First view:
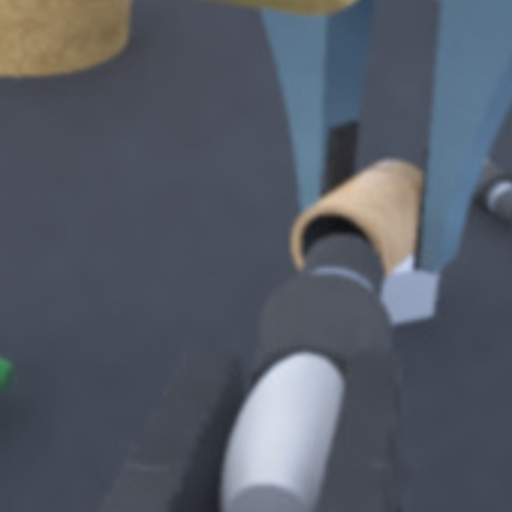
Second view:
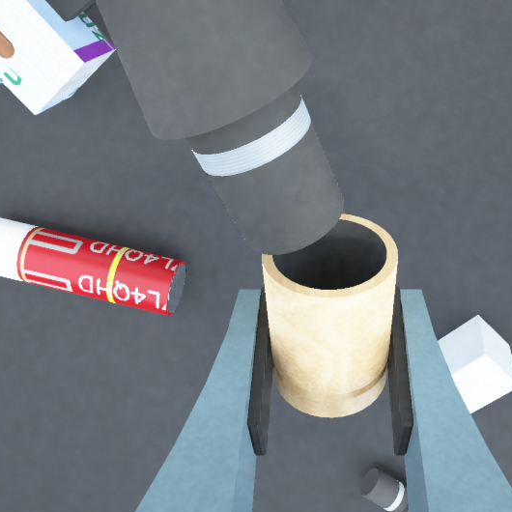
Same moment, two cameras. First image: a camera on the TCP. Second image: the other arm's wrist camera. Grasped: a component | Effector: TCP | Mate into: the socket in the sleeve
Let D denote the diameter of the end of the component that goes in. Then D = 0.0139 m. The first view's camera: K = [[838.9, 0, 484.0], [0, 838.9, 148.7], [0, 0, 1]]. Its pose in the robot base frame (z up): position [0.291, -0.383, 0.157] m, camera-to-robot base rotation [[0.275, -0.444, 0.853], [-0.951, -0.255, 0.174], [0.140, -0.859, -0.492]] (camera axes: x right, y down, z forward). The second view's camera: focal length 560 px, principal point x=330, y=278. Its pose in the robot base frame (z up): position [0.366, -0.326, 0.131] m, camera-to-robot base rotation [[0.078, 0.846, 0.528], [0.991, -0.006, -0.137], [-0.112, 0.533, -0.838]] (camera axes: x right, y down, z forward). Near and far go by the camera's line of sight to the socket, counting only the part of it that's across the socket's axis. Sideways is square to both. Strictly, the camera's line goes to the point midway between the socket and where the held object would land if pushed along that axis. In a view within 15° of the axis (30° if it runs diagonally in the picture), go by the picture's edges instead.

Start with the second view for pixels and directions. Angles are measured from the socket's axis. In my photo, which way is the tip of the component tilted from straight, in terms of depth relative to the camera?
Toward the camera
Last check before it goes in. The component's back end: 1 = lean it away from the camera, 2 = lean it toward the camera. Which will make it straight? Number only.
2
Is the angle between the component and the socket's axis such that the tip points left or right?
right
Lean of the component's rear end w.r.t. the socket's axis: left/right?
left
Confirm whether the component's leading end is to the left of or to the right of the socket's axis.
left
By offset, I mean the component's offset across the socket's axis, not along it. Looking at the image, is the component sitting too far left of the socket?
Yes
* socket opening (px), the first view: x=337, y=253
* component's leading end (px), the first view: x=345, y=269
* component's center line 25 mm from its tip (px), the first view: x=319, y=354
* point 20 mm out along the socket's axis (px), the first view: x=274, y=303
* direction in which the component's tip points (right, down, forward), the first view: [-0.01, -0.36, 0.93]
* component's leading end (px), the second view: x=295, y=221
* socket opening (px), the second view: x=329, y=251
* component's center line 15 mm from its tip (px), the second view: x=244, y=119
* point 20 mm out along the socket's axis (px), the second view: x=328, y=113
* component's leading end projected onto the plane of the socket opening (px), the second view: x=297, y=253
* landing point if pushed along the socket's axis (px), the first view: x=359, y=256
